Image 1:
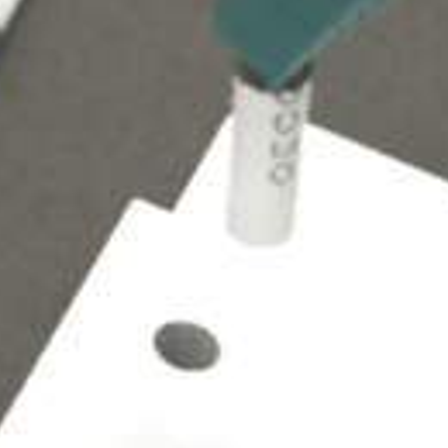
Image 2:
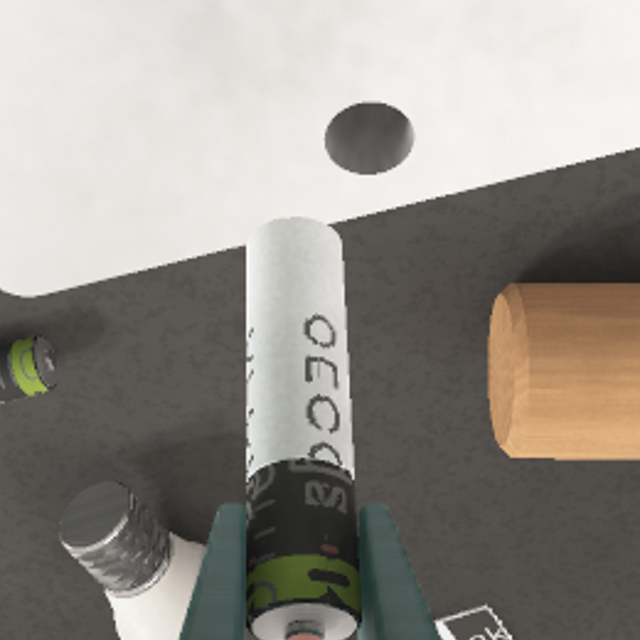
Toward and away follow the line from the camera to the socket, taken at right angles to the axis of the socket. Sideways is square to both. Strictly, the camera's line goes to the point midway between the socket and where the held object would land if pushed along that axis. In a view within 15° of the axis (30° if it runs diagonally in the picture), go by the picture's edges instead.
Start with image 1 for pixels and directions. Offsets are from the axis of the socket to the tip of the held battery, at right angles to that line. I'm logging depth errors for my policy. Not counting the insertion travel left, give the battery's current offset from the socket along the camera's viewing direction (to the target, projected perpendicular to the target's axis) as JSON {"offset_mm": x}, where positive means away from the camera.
{"offset_mm": 8.3}

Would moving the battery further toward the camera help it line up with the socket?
Yes

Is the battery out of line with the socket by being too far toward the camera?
No

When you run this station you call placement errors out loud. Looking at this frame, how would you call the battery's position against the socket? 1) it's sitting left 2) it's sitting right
2

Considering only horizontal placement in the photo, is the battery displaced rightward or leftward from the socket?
It's displaced rightward.

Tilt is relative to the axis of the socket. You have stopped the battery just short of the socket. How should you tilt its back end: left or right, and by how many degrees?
Right, 10°

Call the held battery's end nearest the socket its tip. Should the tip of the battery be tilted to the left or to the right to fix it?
The tip should be tilted to the left.

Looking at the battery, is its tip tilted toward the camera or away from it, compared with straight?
toward

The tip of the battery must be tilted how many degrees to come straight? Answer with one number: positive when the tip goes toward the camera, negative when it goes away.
-4°

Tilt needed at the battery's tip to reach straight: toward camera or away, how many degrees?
Away, 4°
